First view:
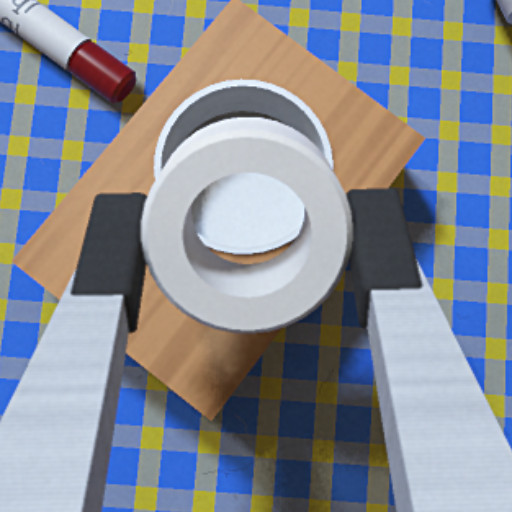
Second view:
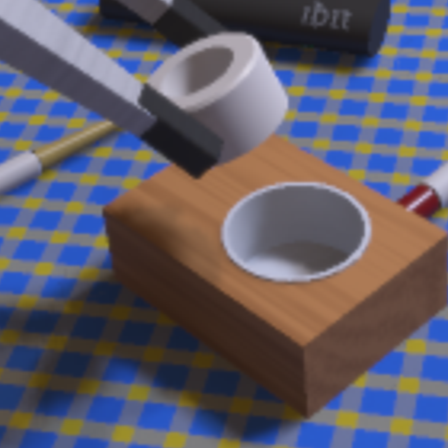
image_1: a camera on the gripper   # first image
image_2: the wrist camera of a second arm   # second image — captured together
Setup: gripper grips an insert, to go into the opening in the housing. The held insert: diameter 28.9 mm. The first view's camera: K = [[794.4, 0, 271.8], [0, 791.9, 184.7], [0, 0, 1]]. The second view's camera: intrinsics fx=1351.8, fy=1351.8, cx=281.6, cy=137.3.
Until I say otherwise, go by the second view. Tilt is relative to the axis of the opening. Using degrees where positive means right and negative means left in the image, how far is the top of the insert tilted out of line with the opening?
-21°
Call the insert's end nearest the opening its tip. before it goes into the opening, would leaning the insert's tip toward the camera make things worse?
yes
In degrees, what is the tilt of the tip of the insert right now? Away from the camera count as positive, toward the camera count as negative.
-5°
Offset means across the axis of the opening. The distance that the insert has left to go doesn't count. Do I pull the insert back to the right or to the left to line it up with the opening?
right
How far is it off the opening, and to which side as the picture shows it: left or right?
13.4 mm to the left
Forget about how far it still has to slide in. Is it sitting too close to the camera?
No
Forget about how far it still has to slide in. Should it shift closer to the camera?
Yes
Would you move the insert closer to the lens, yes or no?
Yes
